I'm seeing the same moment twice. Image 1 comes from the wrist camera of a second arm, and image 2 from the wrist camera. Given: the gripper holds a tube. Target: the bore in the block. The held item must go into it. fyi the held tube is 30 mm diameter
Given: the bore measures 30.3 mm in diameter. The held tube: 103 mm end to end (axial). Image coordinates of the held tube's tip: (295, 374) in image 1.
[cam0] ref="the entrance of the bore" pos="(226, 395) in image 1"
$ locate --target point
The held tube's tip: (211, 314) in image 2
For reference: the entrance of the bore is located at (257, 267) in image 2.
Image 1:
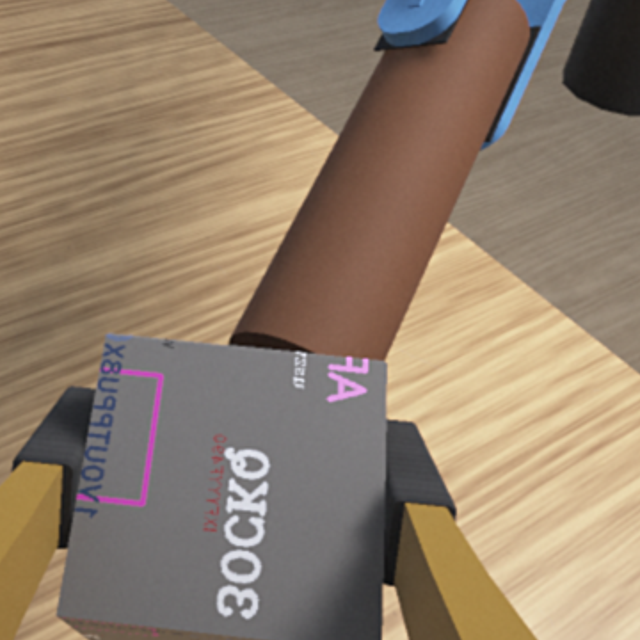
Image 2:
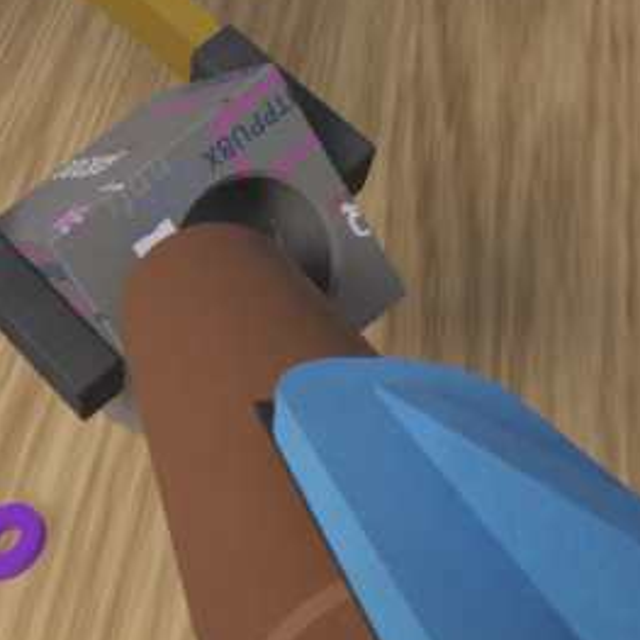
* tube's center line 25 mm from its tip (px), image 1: (344, 275)
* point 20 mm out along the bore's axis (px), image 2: (324, 274)
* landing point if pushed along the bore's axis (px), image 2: (196, 311)
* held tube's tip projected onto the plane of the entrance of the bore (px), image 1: (293, 400)

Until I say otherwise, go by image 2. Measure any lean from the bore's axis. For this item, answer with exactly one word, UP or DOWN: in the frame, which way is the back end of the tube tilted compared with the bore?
DOWN

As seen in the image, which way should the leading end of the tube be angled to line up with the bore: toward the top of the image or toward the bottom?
bottom

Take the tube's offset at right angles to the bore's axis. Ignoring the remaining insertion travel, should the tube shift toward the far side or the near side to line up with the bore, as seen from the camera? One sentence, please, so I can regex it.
It should shift toward the far side.

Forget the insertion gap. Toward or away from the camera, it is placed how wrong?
Too much toward the camera

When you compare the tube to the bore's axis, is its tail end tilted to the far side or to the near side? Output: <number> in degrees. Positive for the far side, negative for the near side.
-16
